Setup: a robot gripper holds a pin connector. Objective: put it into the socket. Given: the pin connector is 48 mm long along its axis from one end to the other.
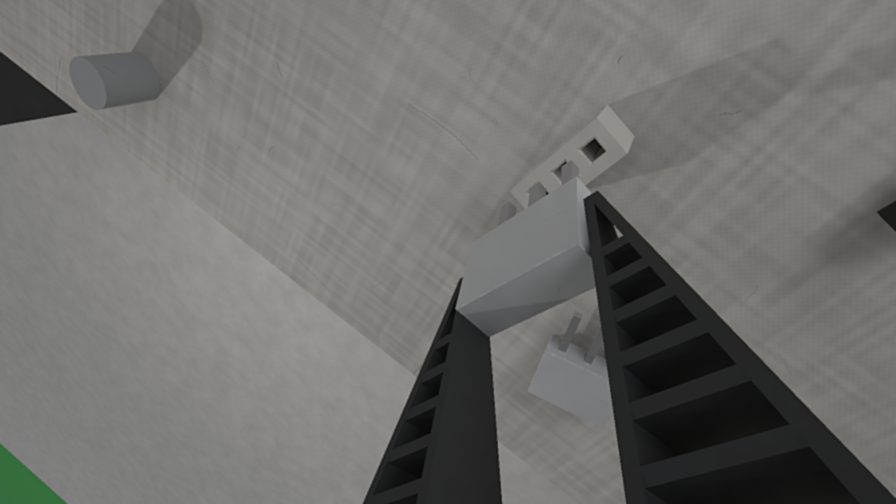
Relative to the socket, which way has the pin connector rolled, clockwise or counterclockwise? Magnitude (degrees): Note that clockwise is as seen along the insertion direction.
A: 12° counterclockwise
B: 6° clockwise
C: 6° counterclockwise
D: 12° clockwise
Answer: B
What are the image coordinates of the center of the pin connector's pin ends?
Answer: [538, 188]
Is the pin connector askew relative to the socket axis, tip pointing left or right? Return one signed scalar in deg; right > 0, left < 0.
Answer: -13
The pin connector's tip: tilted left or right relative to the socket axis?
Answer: left
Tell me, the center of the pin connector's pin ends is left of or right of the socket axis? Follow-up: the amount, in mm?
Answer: left, 4.6 mm
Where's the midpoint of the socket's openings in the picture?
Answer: [564, 173]
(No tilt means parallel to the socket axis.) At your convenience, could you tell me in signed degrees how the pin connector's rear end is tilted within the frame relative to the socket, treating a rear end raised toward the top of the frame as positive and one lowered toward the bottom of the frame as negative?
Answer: -12°
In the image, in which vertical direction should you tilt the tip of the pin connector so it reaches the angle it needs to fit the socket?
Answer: Down
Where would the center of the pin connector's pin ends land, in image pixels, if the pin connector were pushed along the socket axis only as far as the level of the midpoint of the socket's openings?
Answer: [550, 173]
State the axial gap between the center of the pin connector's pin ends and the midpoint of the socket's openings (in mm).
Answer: 16.7 mm
